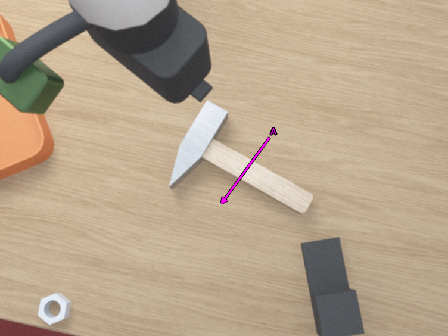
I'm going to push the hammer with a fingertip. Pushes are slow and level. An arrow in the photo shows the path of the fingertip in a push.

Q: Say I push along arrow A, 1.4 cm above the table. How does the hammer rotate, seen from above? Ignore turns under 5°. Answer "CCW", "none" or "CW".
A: CW

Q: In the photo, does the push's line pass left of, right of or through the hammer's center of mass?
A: Right of it

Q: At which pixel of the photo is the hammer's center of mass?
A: [203, 143]

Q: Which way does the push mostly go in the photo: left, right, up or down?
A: down

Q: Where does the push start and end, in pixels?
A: From [269, 138] to [221, 202]
